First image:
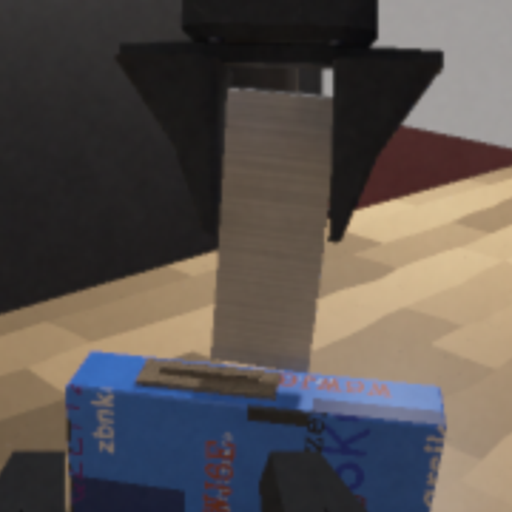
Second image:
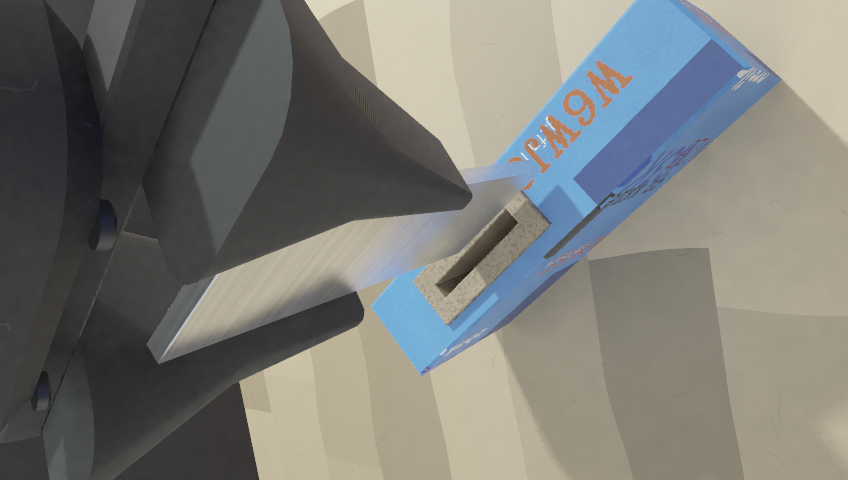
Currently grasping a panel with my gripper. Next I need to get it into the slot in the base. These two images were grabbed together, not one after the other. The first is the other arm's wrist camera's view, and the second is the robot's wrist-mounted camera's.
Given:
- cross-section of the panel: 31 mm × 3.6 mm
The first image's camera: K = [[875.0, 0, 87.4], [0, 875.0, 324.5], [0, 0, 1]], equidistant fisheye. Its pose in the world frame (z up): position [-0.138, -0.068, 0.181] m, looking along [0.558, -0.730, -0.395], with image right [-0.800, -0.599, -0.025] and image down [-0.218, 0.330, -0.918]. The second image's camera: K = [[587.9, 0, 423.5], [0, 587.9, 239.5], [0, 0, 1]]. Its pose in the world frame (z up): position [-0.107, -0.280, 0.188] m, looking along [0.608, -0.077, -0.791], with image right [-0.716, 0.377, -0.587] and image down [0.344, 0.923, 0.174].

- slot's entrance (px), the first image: (209, 375)
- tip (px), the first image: (259, 364)
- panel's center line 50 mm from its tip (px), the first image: (274, 211)
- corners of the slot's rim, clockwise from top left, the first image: (161, 367), (260, 377), (258, 384), (157, 373)
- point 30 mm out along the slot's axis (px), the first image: (212, 285)
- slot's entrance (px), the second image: (474, 256)
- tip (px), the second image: (492, 208)
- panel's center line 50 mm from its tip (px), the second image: (364, 243)
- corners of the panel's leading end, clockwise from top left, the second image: (530, 159), (540, 170), (458, 253), (450, 242)
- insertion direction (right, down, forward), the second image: [0.59, -0.17, 0.79]
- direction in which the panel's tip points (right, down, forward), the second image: [0.55, -0.17, 0.82]
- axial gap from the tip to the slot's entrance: 3.9 mm
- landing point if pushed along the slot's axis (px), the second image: (500, 206)
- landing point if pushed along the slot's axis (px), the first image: (259, 375)
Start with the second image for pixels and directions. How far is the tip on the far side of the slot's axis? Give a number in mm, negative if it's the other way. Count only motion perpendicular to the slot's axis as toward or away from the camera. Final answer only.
-12.3
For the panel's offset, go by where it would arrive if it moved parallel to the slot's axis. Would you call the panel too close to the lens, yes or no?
Yes
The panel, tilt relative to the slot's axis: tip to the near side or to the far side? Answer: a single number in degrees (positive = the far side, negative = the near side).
3
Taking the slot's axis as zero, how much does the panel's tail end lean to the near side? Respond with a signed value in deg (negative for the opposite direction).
3
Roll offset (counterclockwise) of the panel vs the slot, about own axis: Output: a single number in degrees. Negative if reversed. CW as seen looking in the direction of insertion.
-1
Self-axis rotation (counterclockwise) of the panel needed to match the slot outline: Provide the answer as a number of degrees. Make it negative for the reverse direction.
1
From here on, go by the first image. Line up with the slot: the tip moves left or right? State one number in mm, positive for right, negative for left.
-15.7
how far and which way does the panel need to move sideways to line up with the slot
15.7 mm left
